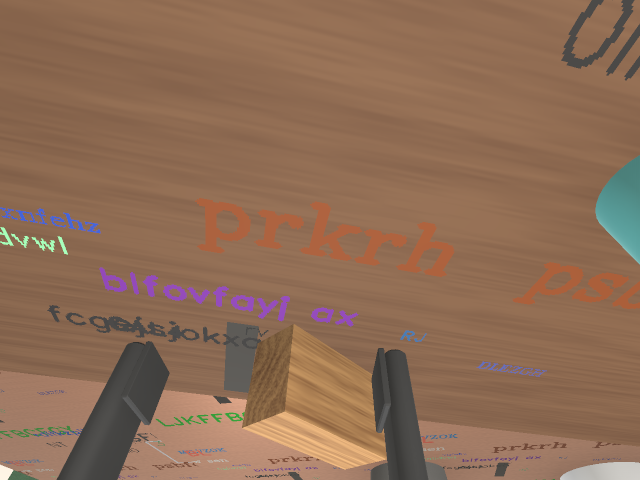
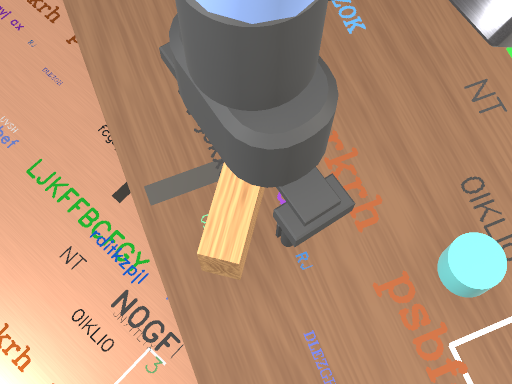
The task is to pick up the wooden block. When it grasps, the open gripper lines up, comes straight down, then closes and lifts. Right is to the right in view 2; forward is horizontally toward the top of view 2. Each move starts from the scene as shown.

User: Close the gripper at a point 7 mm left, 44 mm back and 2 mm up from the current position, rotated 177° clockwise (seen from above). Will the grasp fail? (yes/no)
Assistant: no

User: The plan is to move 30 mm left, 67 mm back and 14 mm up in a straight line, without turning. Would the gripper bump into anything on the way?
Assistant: No

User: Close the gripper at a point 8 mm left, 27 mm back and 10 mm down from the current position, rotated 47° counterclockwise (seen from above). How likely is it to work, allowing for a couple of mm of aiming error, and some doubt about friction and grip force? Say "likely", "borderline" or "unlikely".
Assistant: likely

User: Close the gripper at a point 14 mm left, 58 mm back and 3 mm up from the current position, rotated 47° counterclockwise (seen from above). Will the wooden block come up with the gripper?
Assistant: Yes.

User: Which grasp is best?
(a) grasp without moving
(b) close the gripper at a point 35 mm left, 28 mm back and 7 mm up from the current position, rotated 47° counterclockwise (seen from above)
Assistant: (b)

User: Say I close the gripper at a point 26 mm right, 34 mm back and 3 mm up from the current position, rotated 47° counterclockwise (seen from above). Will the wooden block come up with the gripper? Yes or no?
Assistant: No

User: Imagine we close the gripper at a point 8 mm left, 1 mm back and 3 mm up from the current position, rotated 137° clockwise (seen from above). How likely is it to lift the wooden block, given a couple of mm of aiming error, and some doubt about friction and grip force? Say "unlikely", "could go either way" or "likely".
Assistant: likely

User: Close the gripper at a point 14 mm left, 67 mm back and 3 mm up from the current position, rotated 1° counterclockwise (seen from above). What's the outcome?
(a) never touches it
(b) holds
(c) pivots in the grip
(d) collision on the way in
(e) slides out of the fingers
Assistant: e

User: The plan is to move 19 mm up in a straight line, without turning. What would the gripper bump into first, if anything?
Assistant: Nothing

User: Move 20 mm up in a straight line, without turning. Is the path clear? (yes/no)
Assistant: yes
